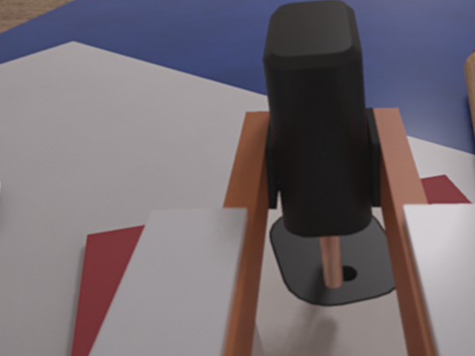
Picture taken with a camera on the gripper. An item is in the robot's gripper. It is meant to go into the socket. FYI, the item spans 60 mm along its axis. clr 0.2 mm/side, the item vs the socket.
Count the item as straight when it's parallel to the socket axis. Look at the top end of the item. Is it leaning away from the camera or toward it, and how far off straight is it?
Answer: Toward the camera, 4.5 degrees

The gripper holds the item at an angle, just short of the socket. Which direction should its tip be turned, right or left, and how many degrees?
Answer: Left, 3.8 degrees

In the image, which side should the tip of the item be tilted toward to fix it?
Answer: Left

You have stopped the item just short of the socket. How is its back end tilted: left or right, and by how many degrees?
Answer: Left, 3.8°

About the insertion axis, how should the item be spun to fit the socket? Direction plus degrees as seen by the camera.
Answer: CCW 15.8°

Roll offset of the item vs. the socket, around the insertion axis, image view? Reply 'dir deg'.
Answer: cw 15.8

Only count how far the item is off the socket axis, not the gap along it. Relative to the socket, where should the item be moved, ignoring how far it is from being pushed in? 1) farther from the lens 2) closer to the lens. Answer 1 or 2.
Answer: 1

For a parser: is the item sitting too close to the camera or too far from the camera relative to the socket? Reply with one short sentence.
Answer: It is too close to the camera.

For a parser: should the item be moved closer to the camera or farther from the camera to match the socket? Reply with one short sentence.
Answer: It should be moved farther from the camera.
